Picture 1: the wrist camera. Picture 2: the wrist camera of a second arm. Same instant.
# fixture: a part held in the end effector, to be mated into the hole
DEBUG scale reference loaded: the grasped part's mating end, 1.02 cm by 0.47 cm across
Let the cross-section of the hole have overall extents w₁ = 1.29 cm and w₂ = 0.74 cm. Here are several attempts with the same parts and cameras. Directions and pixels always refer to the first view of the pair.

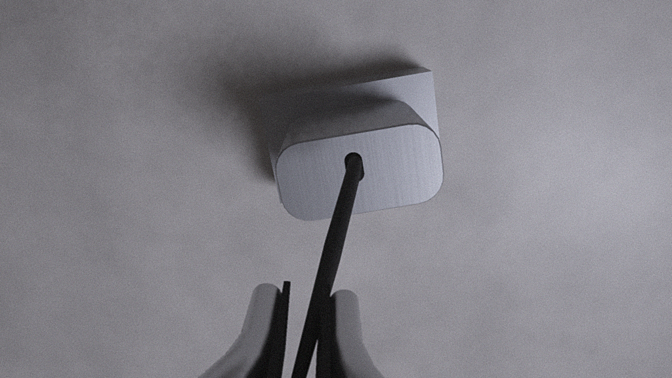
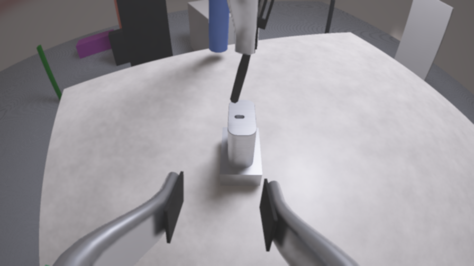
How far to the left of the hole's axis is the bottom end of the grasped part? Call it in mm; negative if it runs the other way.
0.5

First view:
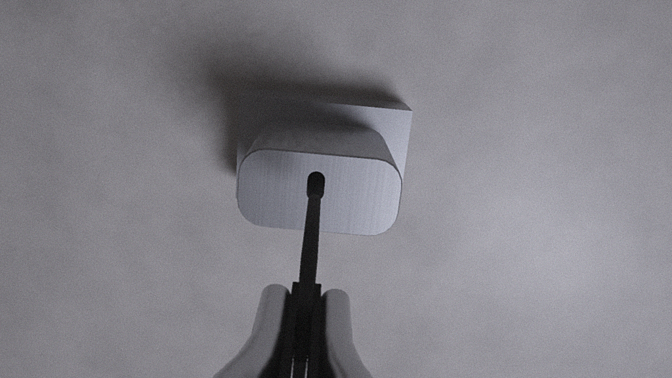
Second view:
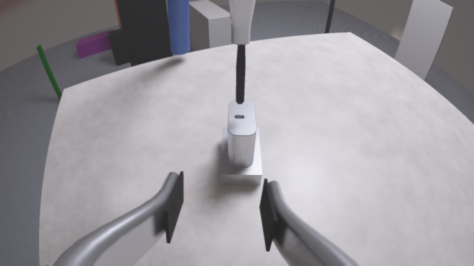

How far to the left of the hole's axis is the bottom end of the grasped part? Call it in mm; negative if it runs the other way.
0.0
